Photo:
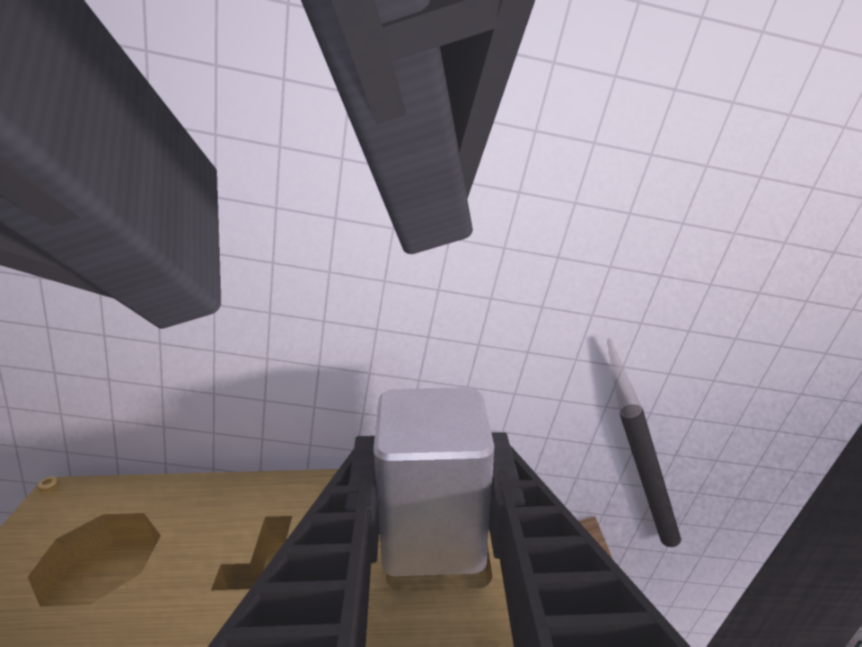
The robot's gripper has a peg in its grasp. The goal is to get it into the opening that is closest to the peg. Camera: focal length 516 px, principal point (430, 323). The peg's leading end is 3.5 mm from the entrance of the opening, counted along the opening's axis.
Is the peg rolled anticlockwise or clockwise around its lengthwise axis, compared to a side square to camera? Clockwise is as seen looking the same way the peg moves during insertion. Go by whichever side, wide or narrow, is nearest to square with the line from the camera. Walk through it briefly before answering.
Across its leading end, its midline runs from (387, 535) to (478, 532)
Square to the camera, that would run from (387, 534) to (478, 533)
So it's rolled about 2° anticlockwise
=> anticlockwise
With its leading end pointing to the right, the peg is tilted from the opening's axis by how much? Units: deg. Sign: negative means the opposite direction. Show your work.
Leading end at (432, 533)
30 mm back along its center line: (432, 461)
If it were straight, that would be at (432, 461)
The difference has a component of 0.0 px to the right
At about 3.42 px/mm, that's 0.0 / 3.42 = 0.0 mm
Its tail end leans asin(0.0 / 30) = 0° that way
=> 0
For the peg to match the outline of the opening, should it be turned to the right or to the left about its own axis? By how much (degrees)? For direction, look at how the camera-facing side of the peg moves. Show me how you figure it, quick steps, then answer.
Across its leading end, its midline runs from (387, 535) to (478, 532)
Matched to the opening, that would run from (387, 535) to (478, 532)
So it's rolled about 0°
=> 0°
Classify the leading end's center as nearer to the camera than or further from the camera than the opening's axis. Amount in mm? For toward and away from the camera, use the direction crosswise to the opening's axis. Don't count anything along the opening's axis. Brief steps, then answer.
Leading end at (432, 533), opening at (437, 544)
Gap along the axis ≈ 3.5 mm
Pushed straight in, it lands at (432, 541)
Its miss has a component of 2.6 px further from the camera
Scale that way ≈ 2.59 px/mm
Offset = 2.6 / 2.59 = 1.0 mm
=> 1.0 mm further
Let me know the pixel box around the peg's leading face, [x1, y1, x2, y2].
[385, 498, 483, 575]
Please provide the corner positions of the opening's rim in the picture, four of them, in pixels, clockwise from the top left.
(389, 507), (481, 504), (494, 587), (385, 591)
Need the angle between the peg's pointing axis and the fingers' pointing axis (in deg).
90
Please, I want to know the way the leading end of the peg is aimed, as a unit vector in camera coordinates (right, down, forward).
[0.00, 0.89, 0.45]
